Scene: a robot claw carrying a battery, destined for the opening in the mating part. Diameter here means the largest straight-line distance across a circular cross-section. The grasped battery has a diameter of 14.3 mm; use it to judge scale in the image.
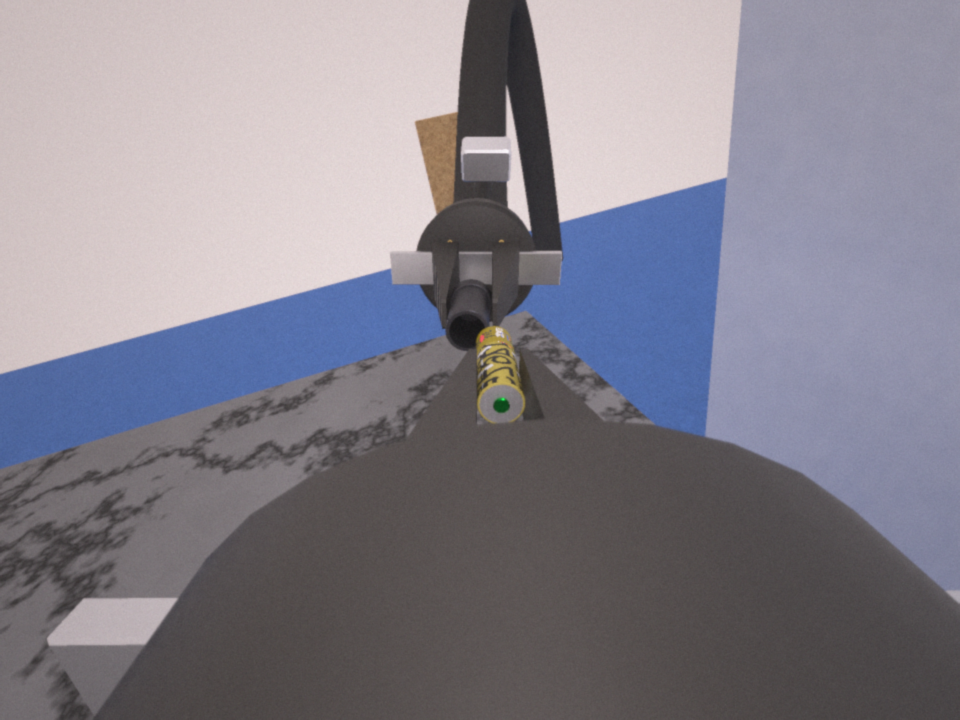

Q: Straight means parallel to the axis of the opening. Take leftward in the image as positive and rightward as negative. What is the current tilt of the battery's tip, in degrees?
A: 2°
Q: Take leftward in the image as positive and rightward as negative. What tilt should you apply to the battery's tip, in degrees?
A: -2°
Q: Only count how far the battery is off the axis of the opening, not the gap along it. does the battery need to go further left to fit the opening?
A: yes
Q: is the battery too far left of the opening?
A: no
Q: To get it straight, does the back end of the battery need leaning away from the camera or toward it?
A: Away from the camera
